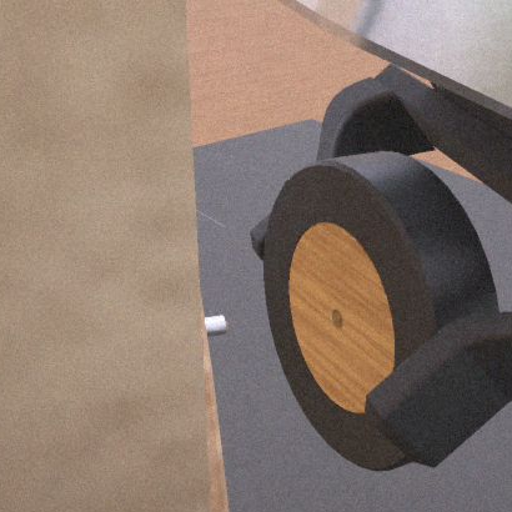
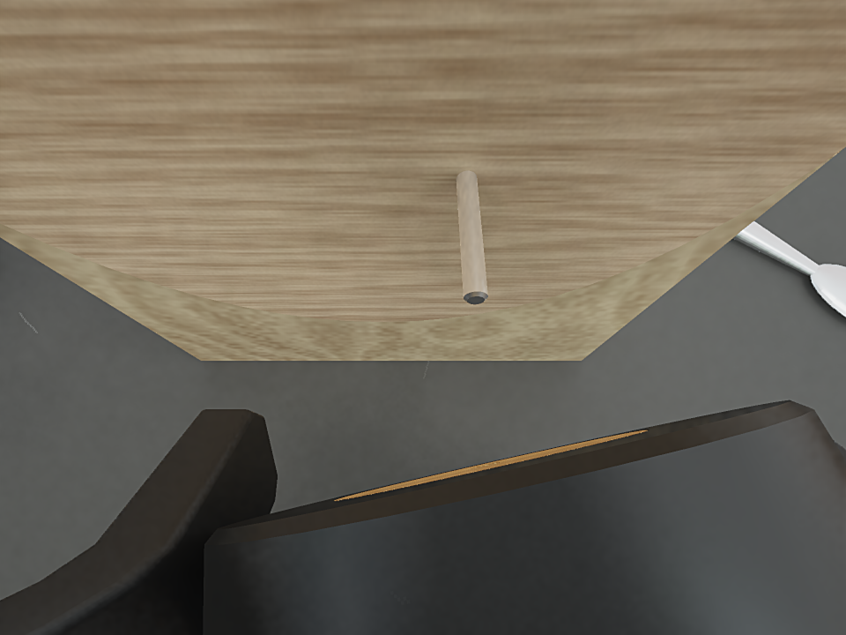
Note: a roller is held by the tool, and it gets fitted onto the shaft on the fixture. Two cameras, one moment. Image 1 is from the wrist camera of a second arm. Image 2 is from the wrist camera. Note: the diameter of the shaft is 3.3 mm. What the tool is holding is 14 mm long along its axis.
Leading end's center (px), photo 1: (337, 319)
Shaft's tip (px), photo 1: (226, 324)
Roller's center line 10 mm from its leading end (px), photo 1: (382, 308)
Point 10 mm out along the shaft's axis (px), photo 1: (281, 315)
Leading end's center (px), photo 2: (485, 465)
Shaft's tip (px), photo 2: (475, 300)
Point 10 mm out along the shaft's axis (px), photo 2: (481, 371)
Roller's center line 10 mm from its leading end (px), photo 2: (510, 563)
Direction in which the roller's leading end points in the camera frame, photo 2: [-0.20, -0.90, 0.38]
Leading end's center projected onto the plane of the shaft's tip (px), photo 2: (473, 309)
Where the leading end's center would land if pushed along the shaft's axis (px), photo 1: (226, 337)
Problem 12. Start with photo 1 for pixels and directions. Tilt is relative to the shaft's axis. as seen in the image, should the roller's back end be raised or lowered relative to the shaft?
it should be lowered.
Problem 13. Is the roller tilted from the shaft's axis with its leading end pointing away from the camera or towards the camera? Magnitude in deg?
Towards, 11.4°
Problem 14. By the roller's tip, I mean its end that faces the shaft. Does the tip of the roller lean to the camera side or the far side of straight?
It leans to the camera side, by 11.4°.
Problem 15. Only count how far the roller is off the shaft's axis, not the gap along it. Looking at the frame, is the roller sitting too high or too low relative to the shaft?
Too low
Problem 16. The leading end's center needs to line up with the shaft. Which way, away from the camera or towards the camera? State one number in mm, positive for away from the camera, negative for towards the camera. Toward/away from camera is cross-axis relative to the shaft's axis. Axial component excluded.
-1.4
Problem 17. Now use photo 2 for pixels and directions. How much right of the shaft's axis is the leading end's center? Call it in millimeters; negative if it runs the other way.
-0.4
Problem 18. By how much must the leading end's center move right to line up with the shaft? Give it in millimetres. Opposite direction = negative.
0.4
